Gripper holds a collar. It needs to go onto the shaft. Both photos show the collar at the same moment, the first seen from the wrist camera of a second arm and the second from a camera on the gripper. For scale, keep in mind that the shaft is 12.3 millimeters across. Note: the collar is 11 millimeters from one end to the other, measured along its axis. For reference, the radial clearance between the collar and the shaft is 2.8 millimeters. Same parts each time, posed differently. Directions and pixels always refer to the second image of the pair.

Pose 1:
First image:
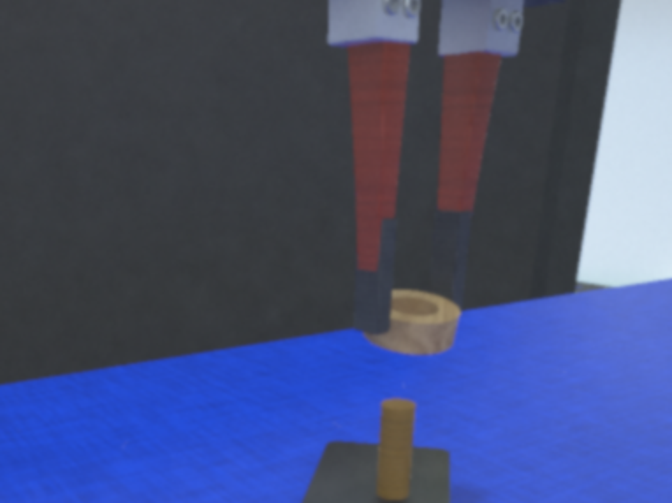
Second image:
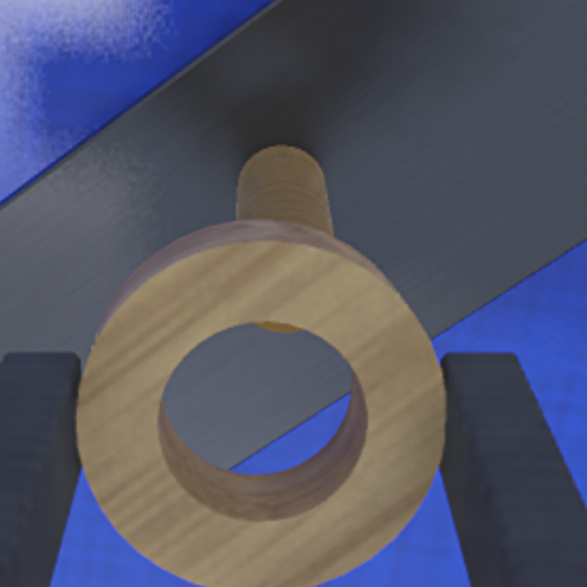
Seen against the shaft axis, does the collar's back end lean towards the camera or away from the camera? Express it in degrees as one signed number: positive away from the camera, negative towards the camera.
-10
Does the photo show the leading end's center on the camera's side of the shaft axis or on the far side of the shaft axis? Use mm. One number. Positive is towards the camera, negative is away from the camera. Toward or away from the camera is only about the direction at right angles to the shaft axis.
-0.6
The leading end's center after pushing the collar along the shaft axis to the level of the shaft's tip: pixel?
x=257, y=288
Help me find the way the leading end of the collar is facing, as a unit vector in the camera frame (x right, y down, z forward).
[-0.06, -0.22, 0.97]

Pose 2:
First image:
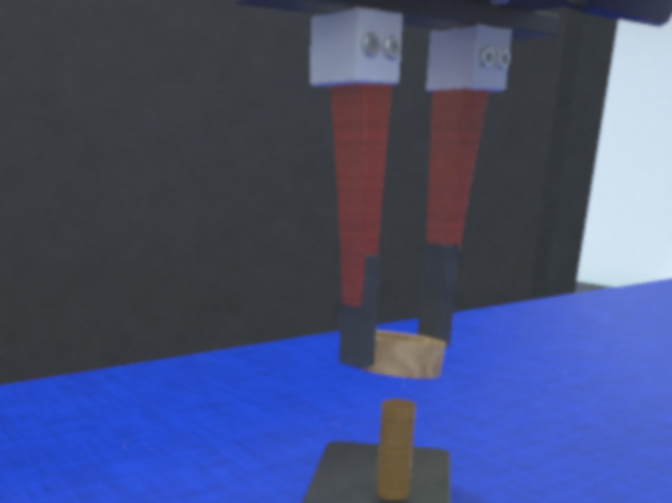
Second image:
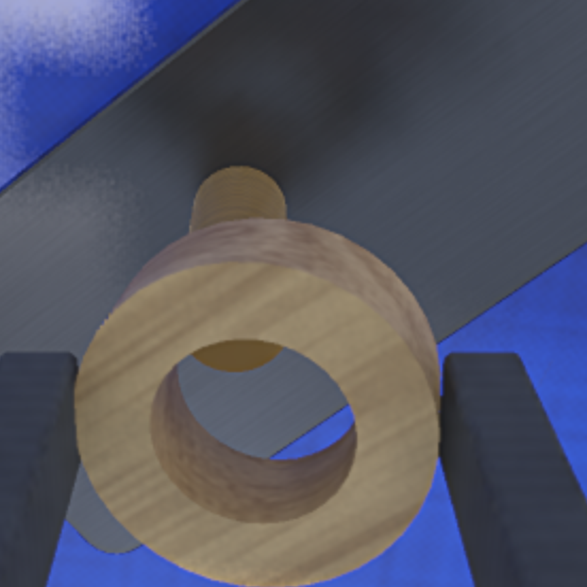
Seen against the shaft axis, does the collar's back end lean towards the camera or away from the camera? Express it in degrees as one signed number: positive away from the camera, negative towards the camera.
0
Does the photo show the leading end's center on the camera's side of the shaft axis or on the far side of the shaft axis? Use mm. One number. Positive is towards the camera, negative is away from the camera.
0.2
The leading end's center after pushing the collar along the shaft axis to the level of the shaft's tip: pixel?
x=269, y=318
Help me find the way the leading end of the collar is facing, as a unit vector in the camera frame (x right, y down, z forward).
[0.15, -0.38, 0.91]

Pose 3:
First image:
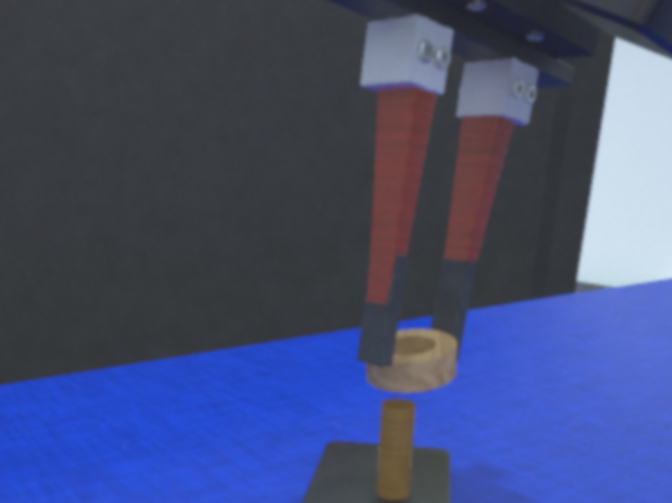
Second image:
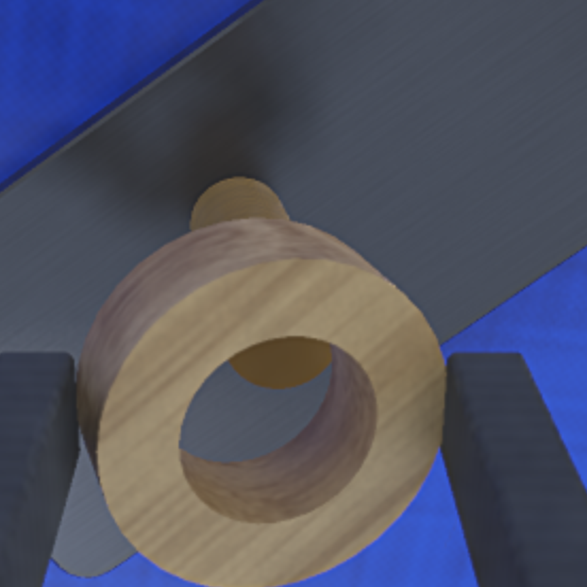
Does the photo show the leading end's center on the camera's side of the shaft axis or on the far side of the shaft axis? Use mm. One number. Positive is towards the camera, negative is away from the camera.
2.0
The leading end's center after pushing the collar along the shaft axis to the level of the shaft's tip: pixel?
x=229, y=334
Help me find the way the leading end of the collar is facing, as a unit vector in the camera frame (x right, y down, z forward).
[-0.31, -0.35, 0.88]

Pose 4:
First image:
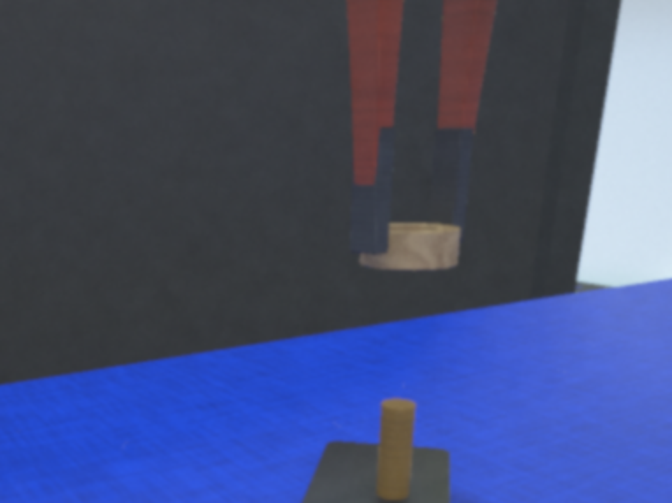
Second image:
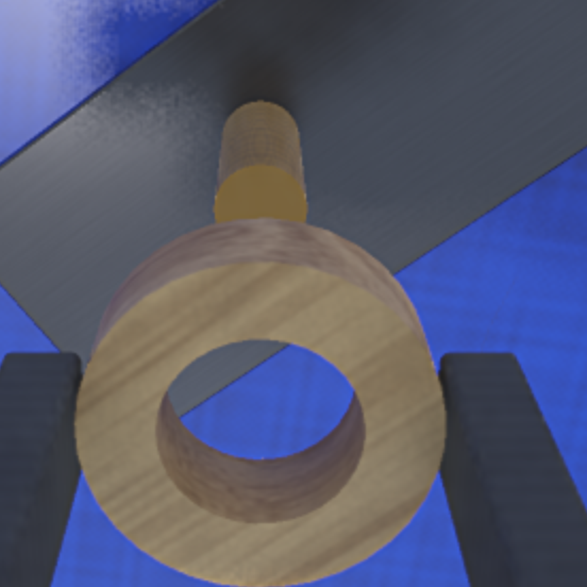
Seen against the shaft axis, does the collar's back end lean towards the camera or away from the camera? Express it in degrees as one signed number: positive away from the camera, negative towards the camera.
0
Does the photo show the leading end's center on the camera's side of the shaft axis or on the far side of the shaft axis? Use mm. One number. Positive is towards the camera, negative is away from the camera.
0.0
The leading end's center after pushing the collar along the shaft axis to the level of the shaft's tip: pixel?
x=260, y=209
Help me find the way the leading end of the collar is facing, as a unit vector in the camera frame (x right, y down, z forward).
[0.00, -0.38, 0.93]
